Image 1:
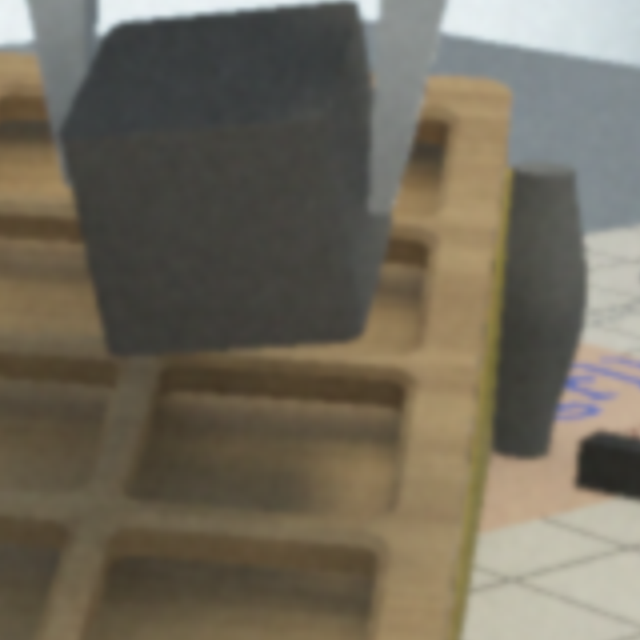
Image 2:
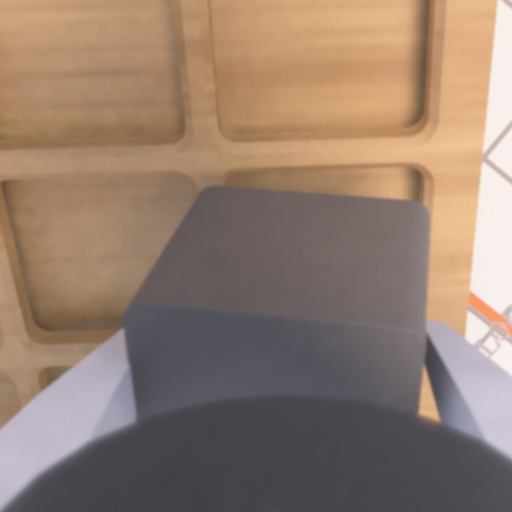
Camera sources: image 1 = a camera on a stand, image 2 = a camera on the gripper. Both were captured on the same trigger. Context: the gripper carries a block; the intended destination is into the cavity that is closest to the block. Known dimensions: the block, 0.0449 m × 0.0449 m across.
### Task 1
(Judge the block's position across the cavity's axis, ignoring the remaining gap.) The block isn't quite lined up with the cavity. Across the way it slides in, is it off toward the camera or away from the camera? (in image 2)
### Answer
toward
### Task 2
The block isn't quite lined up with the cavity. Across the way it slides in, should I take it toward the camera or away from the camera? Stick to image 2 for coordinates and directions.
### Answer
away
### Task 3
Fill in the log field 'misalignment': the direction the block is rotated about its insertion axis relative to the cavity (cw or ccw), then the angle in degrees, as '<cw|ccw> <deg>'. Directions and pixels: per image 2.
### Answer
cw 2
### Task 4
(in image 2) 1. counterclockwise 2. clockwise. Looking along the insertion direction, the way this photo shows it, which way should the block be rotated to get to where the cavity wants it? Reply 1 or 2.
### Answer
1
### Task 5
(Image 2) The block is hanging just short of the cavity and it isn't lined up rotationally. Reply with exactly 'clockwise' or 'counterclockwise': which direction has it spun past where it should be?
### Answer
clockwise
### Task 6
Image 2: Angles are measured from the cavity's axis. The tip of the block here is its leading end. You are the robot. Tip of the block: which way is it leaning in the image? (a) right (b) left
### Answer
a
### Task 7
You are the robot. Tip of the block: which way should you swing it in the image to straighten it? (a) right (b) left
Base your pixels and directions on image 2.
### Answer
b
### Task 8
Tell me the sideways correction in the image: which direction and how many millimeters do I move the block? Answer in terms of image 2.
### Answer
Right, 4 mm
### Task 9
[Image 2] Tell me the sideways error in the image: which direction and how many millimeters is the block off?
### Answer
Left, 4 mm
